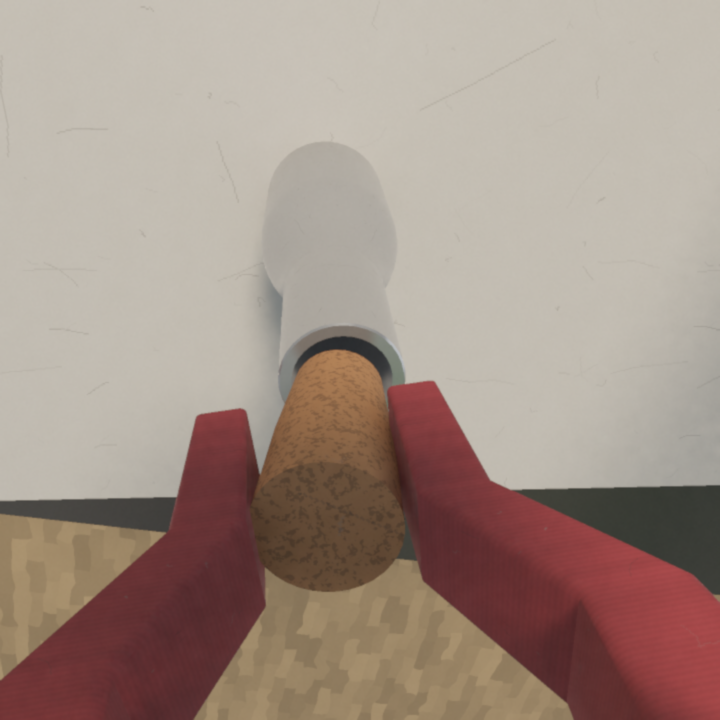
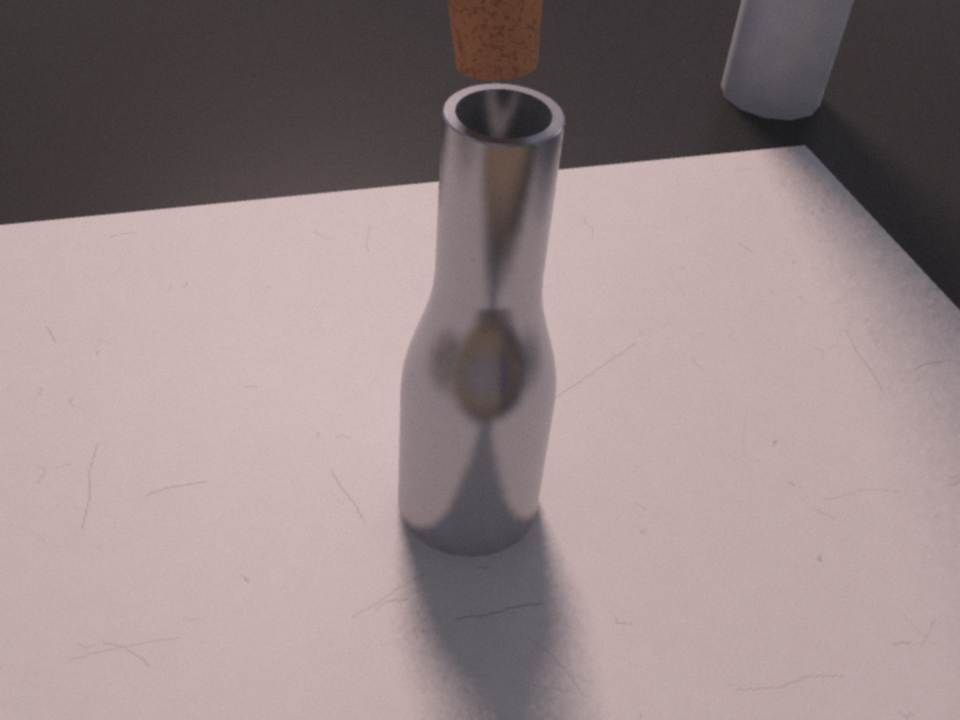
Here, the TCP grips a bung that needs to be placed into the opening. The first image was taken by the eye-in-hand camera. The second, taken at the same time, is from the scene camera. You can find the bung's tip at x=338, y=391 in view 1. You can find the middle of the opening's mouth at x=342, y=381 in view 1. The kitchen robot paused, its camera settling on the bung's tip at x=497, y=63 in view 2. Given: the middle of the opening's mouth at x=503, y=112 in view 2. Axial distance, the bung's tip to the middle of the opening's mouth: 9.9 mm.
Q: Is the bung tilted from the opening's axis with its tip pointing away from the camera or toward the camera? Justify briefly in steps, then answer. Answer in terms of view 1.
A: If it were straight, the bung would be seen about 32° from end-on
It's seen about 26° from end-on
Its tail end leans 32 - 26 = 6° toward the camera, so its tip points away from the camera
So: Away
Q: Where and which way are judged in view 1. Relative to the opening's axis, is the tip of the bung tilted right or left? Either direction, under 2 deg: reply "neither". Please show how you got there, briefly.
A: Tip at x=338, y=391
30 mm back along its center line: x=330, y=475
If it were straight, that would be at x=346, y=490
The difference has a component of 14.1 px left
At about 6.37 px/mm, that's 14.1 / 6.37 = 2.2 mm
Its tail end leans asin(2.2 / 30) = 4° that way, so its tip points right
So: Right
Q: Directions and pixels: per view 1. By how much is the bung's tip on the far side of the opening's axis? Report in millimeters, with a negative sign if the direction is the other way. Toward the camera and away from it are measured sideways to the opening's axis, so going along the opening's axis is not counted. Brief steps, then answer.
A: View 1: tip at x=338, y=391, opening at x=342, y=381
View 2: tip at x=497, y=63, opening at x=503, y=112
Let g be the gap along the axis, d the offset away from view 1's camera, and s the offset to the right in view 1
s ≈ -1.0 mm
In view 1 it looks 1.9 mm out along the axis: 0.51 g + 0.86 d + 0.01 s = 1.9
In view 2 it looks 10.1 mm out along the axis: 0.87 g - 0.44 d + 0.2 s = 10.1
Solving: g = 10.0 mm, d = -3.7 mm
So: -3.7
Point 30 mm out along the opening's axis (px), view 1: x=350, y=470
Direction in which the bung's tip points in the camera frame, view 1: [0.01, -0.40, 0.92]
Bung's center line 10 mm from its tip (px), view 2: x=495, y=17
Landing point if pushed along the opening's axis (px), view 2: x=493, y=105
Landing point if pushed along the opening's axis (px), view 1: x=336, y=366
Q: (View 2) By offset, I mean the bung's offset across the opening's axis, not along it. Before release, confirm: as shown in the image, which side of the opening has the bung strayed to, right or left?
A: Left
